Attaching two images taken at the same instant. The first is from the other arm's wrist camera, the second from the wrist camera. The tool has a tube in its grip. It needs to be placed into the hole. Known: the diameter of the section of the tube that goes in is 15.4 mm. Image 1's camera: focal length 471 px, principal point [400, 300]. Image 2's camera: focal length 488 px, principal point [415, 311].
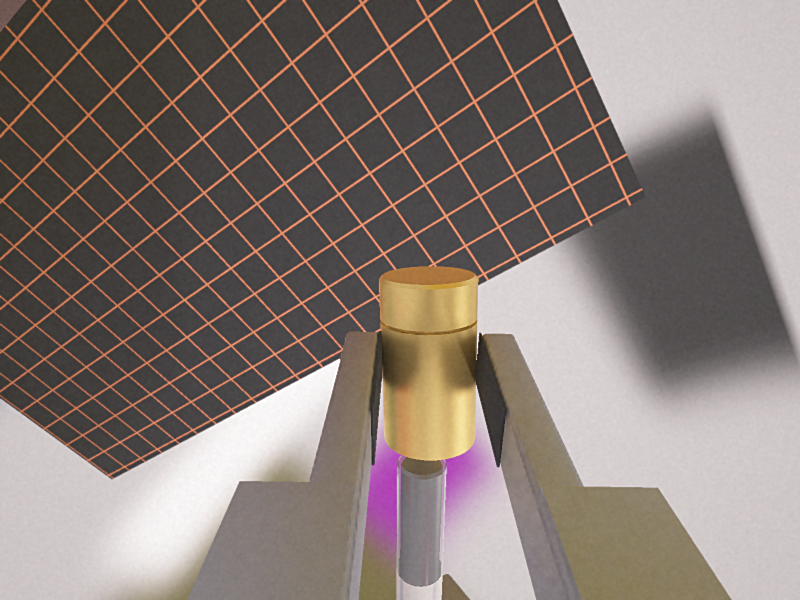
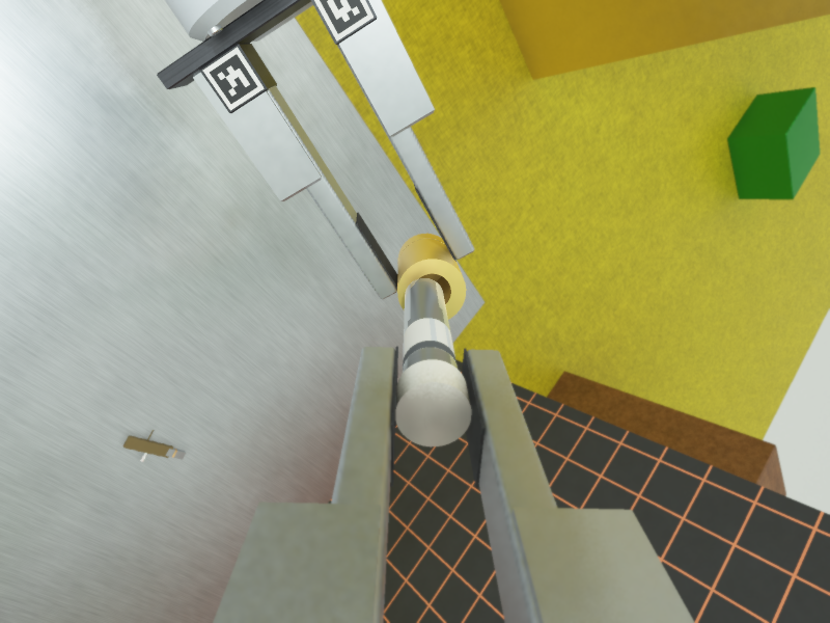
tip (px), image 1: [421, 461]
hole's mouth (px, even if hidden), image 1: [429, 434]
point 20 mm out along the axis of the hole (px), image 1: [429, 489]
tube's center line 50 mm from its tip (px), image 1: [419, 589]
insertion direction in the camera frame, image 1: [-0.02, -0.97, -0.25]
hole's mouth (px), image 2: [431, 292]
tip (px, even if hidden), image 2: [424, 295]
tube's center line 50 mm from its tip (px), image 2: [428, 353]
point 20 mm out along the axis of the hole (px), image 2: [435, 309]
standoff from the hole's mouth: 7.7 mm
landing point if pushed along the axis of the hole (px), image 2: [423, 289]
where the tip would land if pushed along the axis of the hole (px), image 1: [421, 439]
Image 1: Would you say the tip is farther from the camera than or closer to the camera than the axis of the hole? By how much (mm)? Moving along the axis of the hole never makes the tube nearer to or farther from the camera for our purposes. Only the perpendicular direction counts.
closer, 2.9 mm
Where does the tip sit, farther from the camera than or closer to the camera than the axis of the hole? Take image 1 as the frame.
closer
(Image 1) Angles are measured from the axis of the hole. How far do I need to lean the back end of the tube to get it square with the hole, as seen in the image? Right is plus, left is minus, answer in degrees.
2°
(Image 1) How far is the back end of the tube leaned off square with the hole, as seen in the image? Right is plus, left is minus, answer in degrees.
-2°
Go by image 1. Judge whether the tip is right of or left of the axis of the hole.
left
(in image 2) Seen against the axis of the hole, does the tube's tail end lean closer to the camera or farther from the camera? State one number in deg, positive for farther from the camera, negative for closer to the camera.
1
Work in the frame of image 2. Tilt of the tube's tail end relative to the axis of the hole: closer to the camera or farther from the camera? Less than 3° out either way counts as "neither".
neither
